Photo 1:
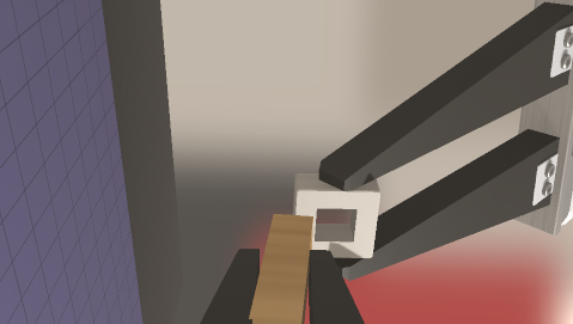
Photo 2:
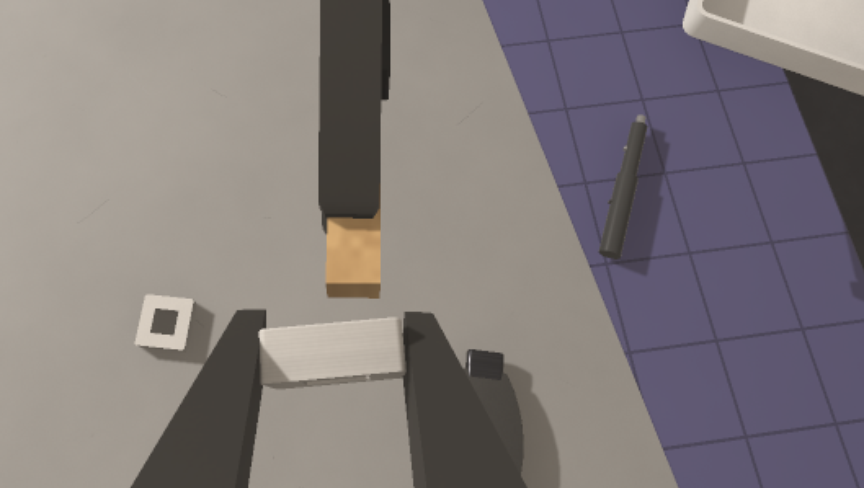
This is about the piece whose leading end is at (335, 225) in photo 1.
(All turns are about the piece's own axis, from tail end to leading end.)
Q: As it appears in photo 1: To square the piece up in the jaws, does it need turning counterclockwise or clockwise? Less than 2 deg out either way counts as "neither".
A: counterclockwise
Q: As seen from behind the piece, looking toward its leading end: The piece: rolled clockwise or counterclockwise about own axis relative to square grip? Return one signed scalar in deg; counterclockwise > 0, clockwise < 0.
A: 3
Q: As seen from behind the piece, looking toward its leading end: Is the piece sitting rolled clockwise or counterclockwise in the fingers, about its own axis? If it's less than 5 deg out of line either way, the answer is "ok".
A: ok
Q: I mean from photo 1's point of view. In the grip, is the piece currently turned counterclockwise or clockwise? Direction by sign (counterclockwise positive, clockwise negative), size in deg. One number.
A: -3
